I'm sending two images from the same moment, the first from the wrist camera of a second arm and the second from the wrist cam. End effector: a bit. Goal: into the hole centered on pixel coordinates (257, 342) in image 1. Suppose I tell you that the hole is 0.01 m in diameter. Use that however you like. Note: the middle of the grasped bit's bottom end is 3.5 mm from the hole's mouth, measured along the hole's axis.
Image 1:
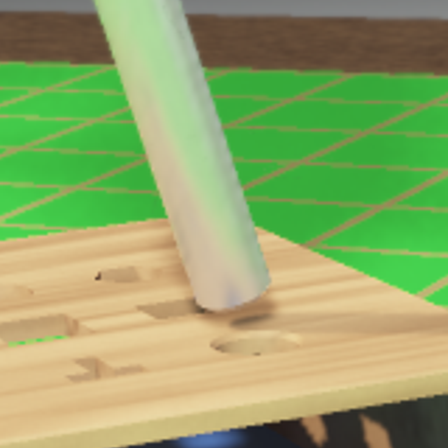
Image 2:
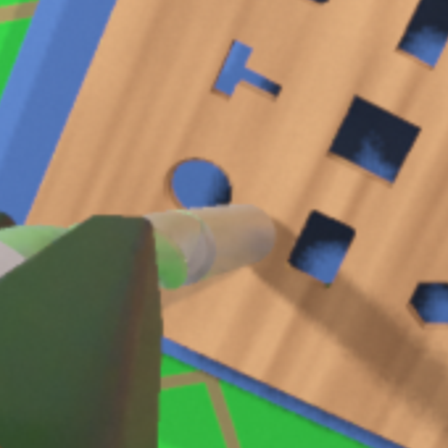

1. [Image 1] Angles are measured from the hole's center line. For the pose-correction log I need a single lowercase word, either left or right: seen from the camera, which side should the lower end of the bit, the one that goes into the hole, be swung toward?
left

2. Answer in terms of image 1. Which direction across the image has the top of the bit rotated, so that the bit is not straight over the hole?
Left

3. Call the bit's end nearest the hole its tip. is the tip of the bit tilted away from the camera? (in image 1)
yes

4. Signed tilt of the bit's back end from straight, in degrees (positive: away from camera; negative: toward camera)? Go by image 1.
-11°

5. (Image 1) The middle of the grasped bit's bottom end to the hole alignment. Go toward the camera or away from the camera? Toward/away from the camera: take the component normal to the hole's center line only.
toward
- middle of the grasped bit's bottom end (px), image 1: (236, 296)
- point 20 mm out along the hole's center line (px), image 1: (249, 180)
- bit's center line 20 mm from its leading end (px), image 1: (188, 153)
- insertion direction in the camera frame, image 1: [0.07, 0.98, 0.19]
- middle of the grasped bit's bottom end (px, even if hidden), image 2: (245, 234)
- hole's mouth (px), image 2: (199, 191)
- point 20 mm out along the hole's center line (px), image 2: (160, 232)
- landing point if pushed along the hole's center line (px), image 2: (250, 226)
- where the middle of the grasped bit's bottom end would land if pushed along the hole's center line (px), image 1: (237, 323)

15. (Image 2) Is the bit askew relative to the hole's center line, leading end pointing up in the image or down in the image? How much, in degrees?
17° down

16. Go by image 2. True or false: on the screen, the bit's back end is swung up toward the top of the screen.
True
